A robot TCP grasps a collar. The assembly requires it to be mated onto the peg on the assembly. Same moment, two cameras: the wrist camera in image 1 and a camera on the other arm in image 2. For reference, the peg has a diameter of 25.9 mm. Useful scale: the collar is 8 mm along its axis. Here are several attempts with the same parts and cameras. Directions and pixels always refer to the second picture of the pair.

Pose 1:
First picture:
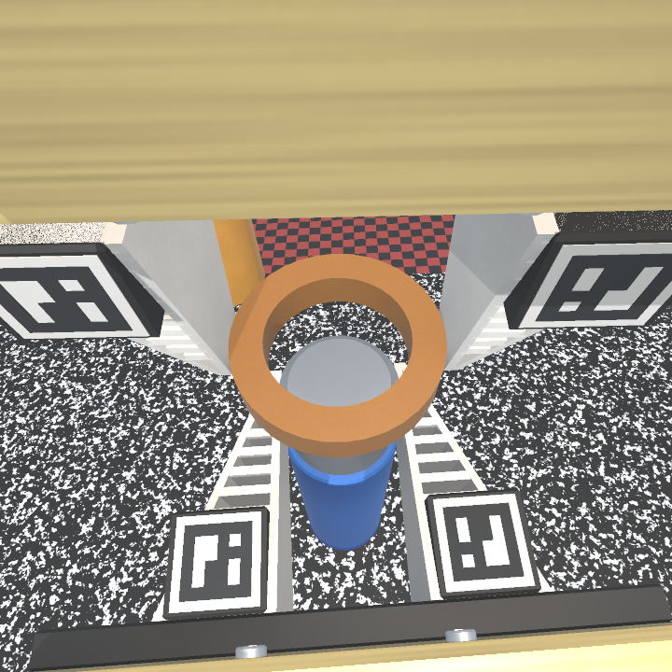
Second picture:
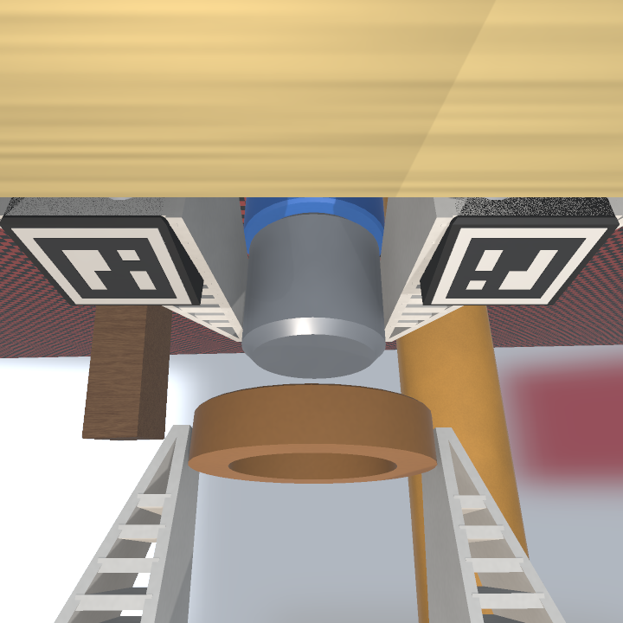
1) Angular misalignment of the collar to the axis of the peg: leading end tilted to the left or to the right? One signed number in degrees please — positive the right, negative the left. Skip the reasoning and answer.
0

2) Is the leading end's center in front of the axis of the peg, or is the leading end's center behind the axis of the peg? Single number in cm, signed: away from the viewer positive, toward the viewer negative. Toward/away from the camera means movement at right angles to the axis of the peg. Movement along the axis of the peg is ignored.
-0.01

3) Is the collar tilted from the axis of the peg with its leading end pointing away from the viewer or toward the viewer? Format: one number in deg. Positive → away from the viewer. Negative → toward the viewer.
0

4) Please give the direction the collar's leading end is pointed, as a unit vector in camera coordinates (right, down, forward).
[0.00, -0.89, 0.46]

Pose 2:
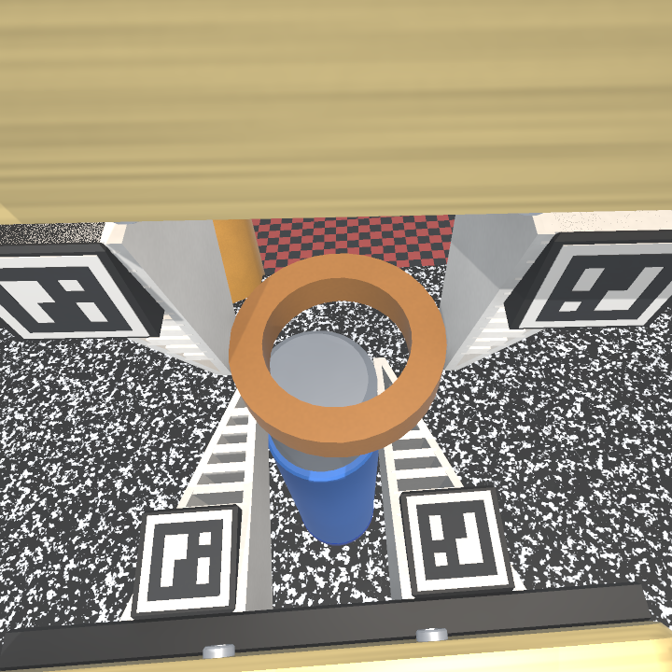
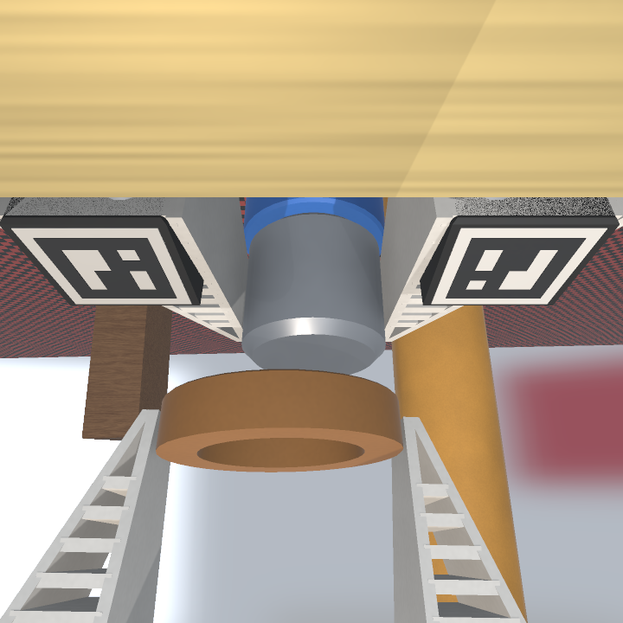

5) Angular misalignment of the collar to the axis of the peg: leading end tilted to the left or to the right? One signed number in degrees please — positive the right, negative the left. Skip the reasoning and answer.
-1

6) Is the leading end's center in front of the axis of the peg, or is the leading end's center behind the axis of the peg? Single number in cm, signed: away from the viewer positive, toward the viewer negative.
-0.01

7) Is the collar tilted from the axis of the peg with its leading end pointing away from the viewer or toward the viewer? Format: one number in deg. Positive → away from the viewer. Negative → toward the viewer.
0

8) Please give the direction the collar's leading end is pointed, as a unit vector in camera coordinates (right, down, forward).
[-0.02, -0.89, 0.46]

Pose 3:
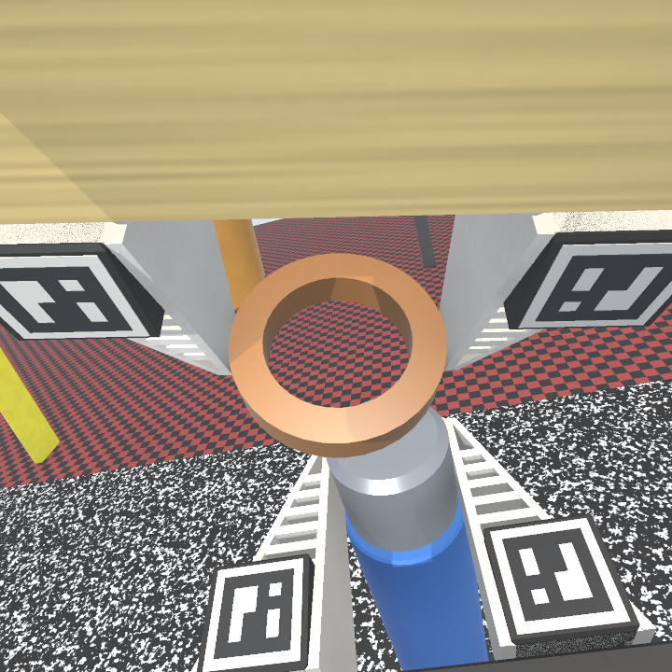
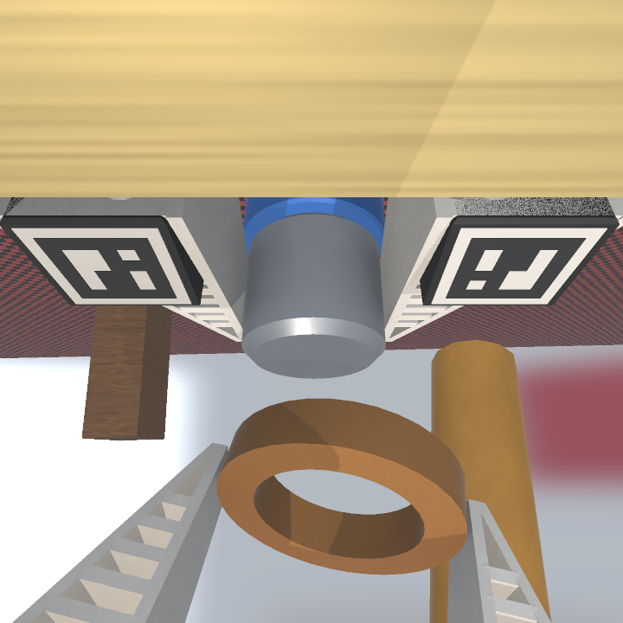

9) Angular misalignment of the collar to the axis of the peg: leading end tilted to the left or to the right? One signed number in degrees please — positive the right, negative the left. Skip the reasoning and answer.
11

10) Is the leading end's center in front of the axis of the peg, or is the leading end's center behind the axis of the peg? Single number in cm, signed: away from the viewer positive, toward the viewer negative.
0.43

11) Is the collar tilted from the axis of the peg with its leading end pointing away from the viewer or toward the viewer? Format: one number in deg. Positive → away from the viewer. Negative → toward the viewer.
23

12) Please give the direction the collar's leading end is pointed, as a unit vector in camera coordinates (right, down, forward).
[0.19, -0.63, 0.75]
